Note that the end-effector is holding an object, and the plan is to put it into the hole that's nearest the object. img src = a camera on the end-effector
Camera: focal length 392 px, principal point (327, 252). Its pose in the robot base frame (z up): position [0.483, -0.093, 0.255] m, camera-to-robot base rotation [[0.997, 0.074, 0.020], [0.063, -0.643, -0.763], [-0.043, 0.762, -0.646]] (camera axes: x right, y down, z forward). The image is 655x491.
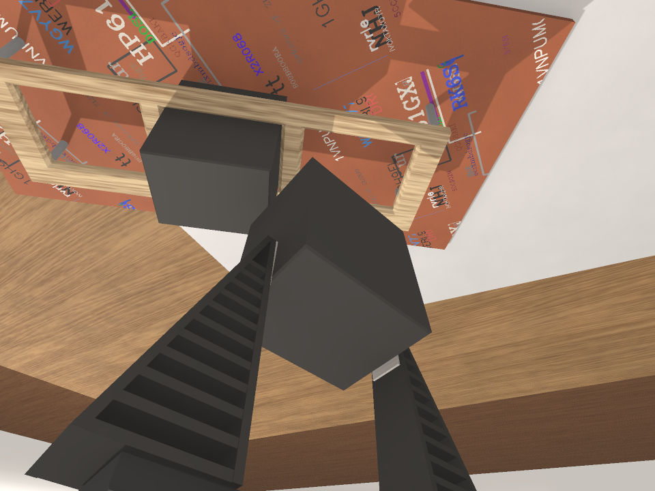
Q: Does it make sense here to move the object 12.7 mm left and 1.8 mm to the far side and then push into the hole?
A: Not yet. That move goes the wrong way. Swing the object's rear end 3° left and 13° to the far side, pivoting on its leading end. Turn it 33° counterclockwise, as seen from its rear end. Move the object 12.7 mm right and 1.8 mm to the far side. Then guide it straight in.

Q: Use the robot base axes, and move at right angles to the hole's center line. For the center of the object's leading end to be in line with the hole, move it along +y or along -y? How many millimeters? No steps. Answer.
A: 1.0 mm -y

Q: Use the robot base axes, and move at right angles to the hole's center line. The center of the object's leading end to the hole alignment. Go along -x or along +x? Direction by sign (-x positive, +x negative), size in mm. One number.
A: -12.8

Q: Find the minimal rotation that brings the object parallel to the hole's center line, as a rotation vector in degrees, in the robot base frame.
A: [14, -2, 0]

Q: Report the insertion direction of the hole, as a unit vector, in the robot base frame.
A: [0.00, 0.00, -1.00]

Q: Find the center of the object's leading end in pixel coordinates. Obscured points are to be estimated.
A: (327, 227)

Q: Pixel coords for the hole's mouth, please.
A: (352, 175)

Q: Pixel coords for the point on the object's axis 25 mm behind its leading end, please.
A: (327, 257)

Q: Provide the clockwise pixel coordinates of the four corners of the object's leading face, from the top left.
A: (312, 158), (400, 230), (339, 282), (253, 223)

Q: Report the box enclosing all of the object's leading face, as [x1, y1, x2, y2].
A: [253, 158, 400, 282]

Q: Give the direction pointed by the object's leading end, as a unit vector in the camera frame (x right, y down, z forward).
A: [0.00, -0.59, 0.81]

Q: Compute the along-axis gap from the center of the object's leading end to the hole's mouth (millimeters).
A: 44.2

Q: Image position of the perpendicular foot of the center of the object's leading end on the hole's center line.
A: (352, 230)

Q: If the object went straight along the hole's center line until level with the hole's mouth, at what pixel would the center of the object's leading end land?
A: (330, 171)

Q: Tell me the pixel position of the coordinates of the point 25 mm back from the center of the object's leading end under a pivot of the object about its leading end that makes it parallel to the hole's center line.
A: (325, 266)

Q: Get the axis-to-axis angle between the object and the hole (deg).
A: 14
